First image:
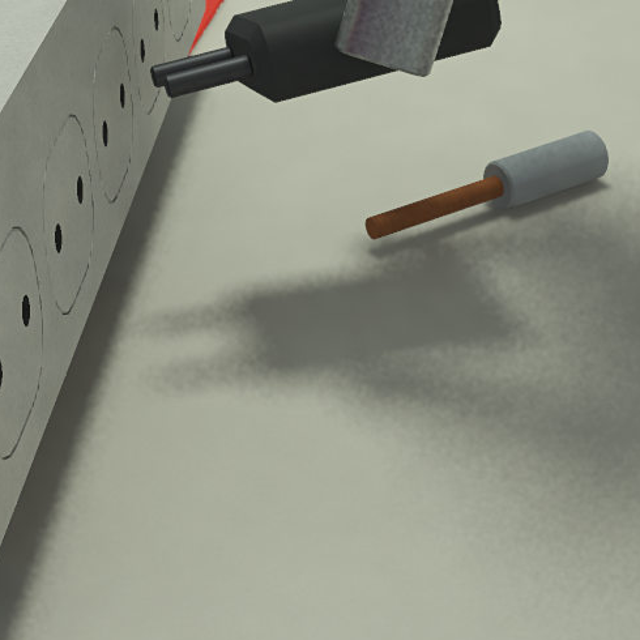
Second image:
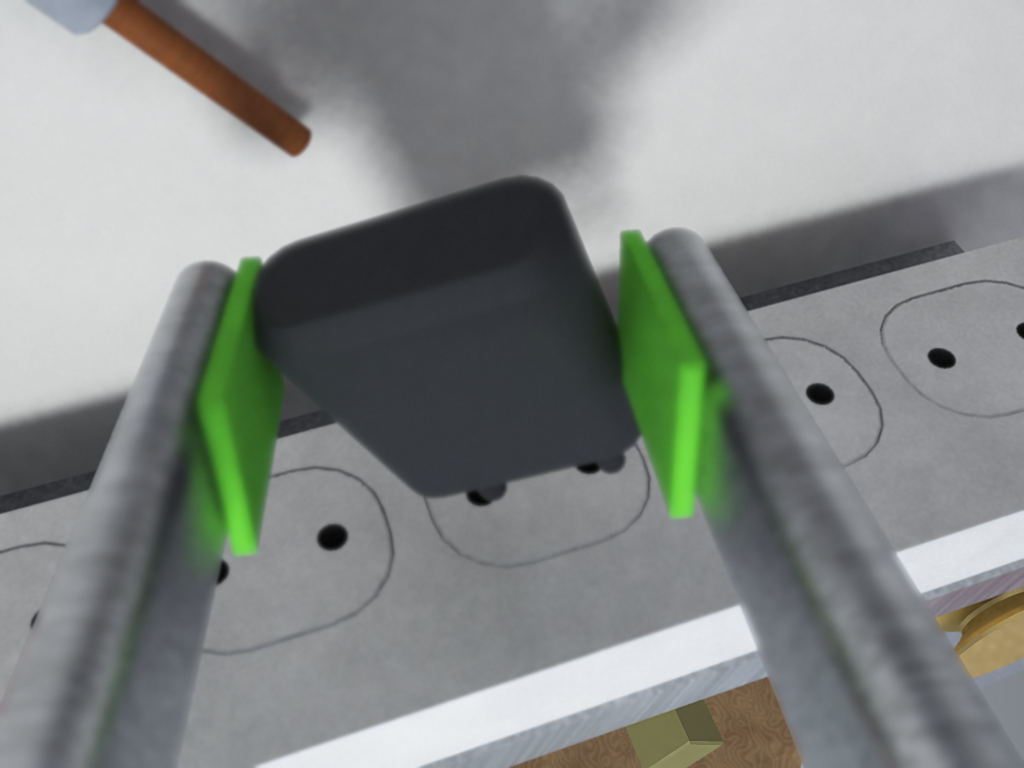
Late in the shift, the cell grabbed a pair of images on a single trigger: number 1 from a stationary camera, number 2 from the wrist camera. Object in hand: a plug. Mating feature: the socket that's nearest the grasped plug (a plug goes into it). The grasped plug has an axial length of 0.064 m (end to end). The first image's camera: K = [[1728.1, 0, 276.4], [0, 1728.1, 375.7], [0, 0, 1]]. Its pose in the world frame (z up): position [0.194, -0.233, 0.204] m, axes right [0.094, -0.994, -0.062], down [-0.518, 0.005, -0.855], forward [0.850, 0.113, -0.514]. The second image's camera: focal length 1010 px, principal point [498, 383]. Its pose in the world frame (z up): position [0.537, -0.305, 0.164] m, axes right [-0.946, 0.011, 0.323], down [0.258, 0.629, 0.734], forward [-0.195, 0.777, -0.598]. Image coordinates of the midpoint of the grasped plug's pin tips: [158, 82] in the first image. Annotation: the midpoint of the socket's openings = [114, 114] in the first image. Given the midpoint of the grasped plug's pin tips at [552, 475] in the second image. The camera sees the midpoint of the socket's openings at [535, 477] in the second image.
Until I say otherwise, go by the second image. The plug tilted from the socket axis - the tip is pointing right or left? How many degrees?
Right, 16 deg

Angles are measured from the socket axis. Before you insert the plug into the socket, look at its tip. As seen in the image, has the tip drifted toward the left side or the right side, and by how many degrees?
The right side, 16 degrees

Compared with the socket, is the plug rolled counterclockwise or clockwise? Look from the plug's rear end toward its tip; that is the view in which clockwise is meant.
Clockwise

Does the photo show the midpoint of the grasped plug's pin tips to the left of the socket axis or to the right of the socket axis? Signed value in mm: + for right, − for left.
+2.8

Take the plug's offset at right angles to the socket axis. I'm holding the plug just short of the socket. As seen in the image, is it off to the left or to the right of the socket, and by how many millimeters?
To the right, 2.8 mm

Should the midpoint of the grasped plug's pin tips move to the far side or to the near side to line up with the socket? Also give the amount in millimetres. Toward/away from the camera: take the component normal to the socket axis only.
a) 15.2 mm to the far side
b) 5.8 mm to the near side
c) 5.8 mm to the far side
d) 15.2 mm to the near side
c

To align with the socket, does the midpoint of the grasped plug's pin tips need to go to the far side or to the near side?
Far side

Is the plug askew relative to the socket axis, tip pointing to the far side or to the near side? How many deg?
Far side, 14 deg

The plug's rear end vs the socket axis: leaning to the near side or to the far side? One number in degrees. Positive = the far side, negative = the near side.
-14
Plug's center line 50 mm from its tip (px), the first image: [406, 18]
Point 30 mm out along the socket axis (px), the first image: [267, 110]
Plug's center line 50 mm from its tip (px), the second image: [442, 322]
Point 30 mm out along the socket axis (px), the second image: [539, 360]
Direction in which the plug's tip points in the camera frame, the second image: [0.29, 0.42, 0.86]
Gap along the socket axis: 9.5 mm
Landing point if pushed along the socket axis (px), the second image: [551, 508]
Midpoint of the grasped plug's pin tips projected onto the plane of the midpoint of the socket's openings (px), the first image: [110, 83]
